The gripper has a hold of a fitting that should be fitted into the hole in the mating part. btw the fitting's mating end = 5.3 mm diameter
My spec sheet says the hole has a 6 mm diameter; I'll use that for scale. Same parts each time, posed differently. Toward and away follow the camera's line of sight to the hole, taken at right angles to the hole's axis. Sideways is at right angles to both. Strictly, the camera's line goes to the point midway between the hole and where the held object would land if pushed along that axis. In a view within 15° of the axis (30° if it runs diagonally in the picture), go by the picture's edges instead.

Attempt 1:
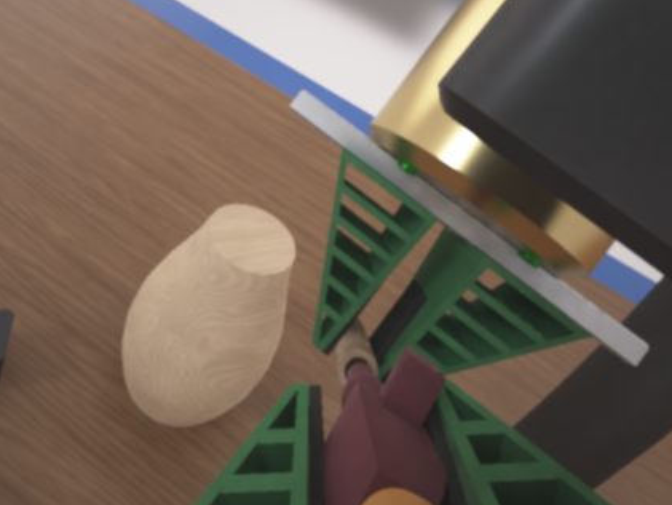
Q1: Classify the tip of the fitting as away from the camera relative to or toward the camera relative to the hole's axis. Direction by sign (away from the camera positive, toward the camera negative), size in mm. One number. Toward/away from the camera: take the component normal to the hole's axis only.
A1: -0.1
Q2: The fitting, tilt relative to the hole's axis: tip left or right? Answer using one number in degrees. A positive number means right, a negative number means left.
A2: 0.1
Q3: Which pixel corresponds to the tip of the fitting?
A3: x=359, y=376
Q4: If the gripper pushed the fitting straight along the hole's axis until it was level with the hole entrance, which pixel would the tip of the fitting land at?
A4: x=358, y=370

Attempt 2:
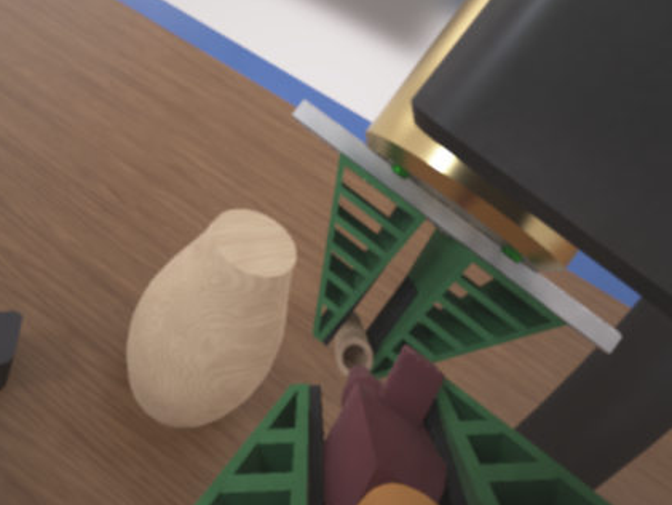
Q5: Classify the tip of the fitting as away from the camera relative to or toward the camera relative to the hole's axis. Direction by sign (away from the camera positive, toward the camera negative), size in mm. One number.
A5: 0.2
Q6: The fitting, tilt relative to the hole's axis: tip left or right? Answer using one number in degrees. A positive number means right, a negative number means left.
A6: 0.0
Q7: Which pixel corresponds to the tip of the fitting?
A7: x=359, y=378
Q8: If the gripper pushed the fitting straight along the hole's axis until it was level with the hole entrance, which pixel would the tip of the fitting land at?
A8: x=355, y=358

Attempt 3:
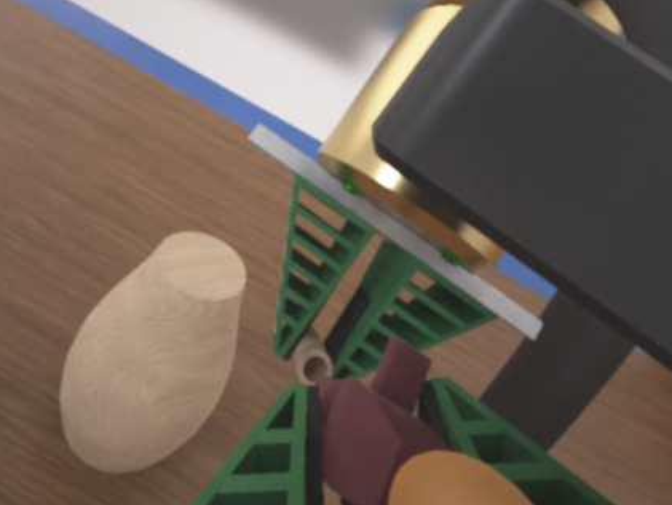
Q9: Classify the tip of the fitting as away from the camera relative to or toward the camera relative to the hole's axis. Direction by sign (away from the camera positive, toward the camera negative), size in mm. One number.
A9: -1.9
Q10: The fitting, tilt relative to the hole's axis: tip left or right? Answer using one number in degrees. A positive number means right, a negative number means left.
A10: -9.2
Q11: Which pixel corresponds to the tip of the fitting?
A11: x=324, y=389
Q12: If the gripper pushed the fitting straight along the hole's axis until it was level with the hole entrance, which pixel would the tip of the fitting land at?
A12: x=313, y=361

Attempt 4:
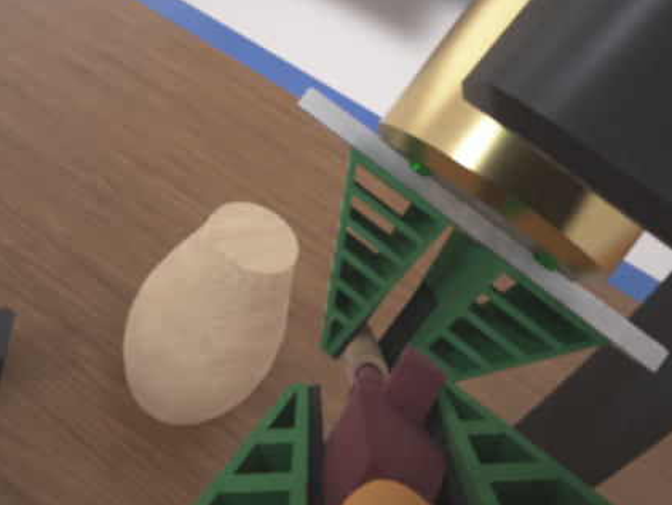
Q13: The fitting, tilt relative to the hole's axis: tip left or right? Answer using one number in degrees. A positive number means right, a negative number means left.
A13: 3.5
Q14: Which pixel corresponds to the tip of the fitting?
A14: x=368, y=379
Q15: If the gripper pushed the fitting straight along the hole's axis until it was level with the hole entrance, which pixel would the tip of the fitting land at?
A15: x=368, y=378

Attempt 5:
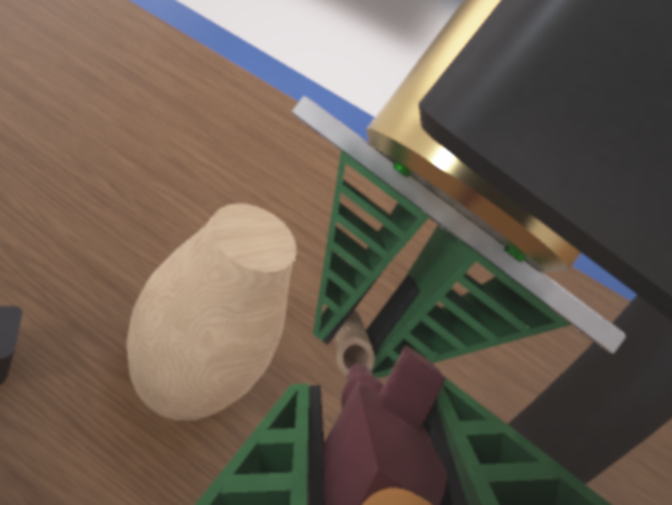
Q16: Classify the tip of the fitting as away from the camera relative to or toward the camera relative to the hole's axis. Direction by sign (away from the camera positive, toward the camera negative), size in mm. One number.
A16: 0.0
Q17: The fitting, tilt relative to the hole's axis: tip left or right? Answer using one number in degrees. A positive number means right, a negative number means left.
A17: 0.0
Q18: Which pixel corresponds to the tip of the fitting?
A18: x=359, y=376
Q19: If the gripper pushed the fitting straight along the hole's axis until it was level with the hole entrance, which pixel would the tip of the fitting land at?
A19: x=355, y=358

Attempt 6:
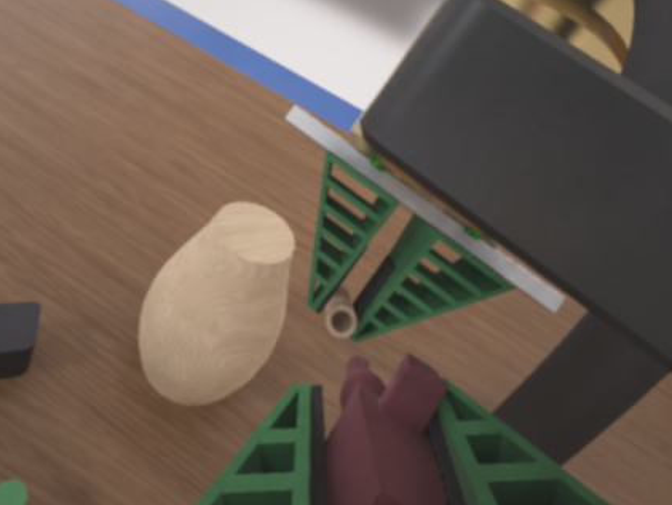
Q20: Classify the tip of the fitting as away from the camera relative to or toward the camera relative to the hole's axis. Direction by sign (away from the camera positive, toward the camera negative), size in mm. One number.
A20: 1.2
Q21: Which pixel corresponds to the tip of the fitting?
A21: x=357, y=367
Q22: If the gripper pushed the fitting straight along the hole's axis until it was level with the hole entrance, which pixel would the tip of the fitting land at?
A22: x=348, y=324

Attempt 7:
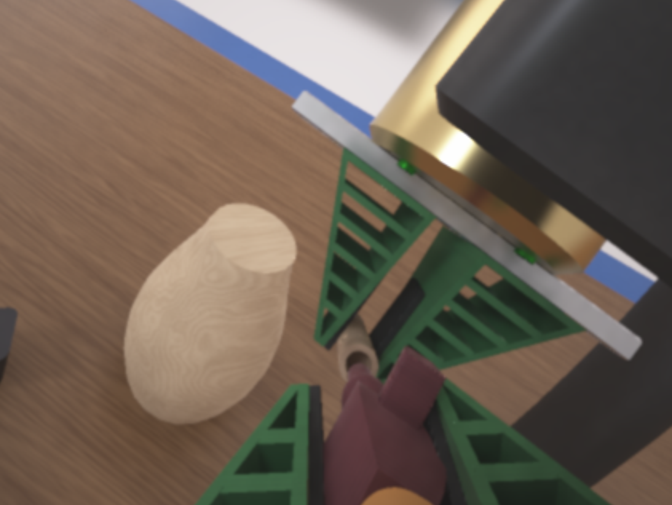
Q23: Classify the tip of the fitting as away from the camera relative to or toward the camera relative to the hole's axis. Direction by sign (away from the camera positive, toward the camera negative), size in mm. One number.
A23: 0.2
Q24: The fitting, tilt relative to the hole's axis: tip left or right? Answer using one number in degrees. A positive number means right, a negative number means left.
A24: 0.0
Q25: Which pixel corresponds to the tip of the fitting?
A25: x=359, y=376
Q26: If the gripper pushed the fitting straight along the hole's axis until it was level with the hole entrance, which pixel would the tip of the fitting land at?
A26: x=357, y=366

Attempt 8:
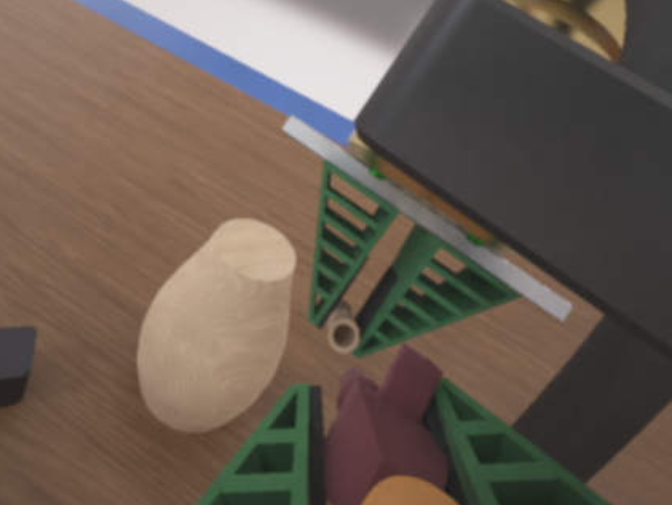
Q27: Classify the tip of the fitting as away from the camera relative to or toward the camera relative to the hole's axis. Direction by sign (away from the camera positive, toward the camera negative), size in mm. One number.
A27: 1.6
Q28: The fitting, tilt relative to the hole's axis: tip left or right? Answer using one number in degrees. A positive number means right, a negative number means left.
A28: -3.4
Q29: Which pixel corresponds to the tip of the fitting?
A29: x=352, y=381
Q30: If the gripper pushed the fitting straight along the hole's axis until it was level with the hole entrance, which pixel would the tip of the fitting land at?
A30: x=345, y=342
